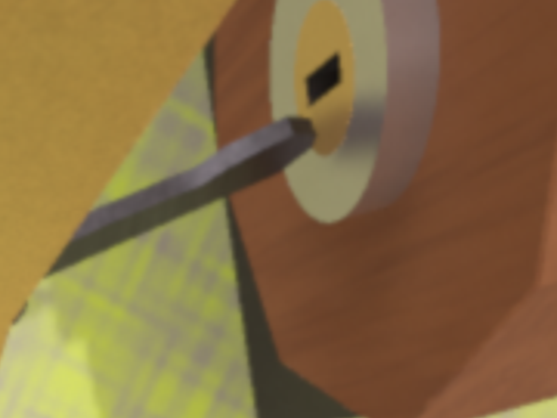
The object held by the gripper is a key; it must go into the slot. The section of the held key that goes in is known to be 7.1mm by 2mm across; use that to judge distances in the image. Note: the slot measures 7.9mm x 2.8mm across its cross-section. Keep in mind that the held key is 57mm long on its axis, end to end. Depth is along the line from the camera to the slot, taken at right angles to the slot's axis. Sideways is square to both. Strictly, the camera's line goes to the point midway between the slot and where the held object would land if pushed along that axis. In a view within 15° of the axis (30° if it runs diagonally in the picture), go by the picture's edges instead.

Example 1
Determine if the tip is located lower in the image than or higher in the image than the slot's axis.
lower
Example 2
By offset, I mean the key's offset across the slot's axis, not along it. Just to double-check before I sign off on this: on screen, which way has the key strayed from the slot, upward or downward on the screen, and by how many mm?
Downward, 4.2 mm
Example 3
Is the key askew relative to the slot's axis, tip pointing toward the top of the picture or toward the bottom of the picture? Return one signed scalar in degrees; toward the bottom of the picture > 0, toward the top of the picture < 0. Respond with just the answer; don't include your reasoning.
-8.9
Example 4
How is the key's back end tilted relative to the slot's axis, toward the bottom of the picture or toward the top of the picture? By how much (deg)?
8.9° down
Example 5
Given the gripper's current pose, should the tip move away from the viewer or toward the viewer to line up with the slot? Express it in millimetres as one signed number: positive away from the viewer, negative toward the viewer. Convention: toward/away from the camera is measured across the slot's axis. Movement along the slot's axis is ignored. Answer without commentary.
-2.4
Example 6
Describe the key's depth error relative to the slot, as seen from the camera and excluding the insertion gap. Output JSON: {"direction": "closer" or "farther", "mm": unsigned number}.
{"direction": "farther", "mm": 2.4}
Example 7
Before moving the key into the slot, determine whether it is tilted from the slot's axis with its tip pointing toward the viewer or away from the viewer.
toward
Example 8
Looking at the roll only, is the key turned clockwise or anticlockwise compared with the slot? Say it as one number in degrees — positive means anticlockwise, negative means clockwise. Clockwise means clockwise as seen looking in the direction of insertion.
17.5
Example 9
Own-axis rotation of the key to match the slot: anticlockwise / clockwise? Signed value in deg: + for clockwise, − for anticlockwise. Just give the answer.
17.5
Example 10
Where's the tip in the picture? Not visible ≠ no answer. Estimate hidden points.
[311, 132]
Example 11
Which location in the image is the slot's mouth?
[323, 80]
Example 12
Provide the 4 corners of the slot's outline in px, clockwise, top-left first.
[304, 78], [339, 49], [343, 82], [308, 108]
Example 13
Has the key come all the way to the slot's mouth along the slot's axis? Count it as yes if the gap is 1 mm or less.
yes
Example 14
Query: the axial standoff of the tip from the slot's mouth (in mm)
0.4
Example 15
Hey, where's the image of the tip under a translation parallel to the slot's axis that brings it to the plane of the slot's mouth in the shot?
[315, 131]
